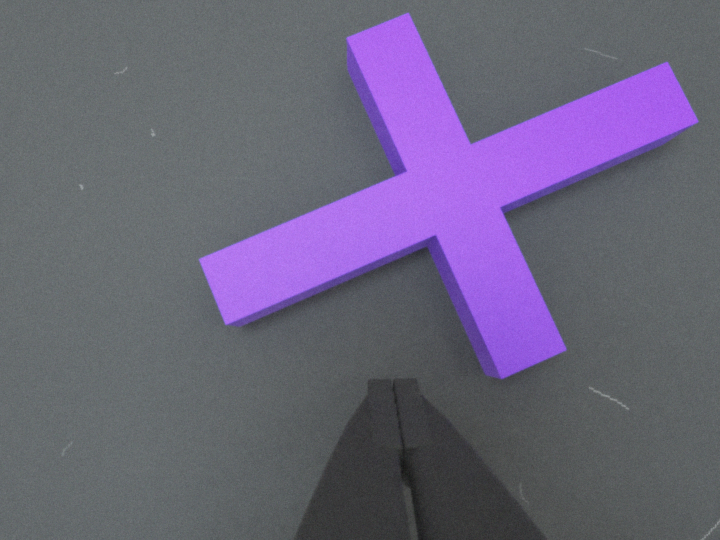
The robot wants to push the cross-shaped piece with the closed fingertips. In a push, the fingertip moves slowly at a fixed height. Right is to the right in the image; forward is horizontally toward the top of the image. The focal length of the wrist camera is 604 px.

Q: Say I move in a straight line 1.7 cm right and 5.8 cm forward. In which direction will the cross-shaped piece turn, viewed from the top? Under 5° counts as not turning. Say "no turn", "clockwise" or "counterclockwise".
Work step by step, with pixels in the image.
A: The push goes from (392, 395) to (450, 183).
In the image, it goes mostly up.
The center of mass is at (447, 197). Projected to the push's height, it's at (450, 193).
The push's line passes through the center of mass.
Pushing up, through the center of mass, slides it with almost no turn.
Answer: no turn

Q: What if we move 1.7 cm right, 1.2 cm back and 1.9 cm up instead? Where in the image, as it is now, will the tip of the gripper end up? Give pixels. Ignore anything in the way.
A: (472, 456)
